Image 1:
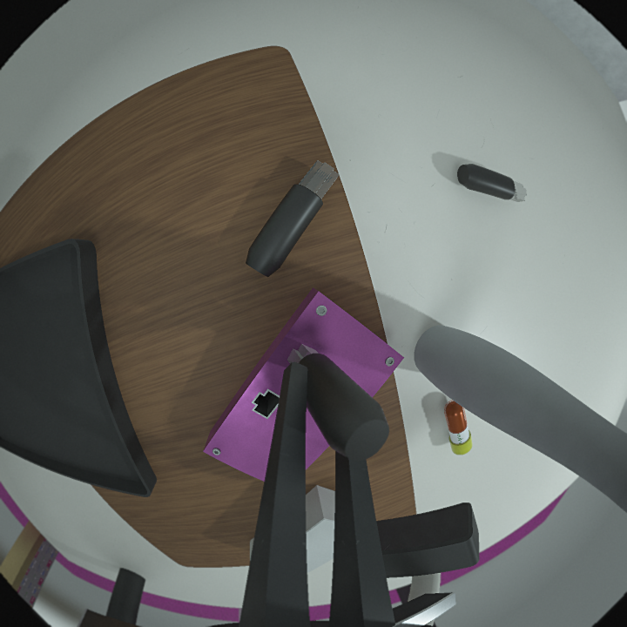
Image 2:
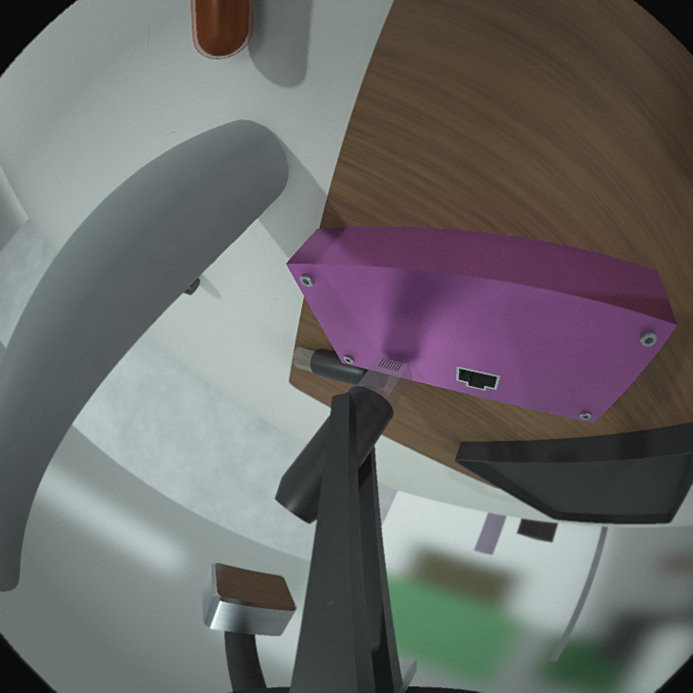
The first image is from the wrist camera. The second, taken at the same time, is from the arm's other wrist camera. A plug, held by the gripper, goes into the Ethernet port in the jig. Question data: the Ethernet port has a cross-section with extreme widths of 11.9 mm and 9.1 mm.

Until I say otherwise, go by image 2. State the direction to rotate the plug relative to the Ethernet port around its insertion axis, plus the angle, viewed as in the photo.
clockwise, 7°
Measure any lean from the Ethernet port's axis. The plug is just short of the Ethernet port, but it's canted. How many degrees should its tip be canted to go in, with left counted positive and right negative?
+8°
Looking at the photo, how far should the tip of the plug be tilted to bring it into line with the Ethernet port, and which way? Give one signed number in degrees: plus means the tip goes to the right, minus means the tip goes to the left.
-8°
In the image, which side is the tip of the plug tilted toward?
Right
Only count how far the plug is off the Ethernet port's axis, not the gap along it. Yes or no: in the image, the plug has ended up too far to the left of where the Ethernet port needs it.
Yes
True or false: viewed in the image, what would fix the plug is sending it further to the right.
True
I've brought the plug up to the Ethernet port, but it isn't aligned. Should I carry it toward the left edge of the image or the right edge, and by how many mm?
The right edge, 25.9 mm
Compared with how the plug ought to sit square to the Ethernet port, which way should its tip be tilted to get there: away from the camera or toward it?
Toward it
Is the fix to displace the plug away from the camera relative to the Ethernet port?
No
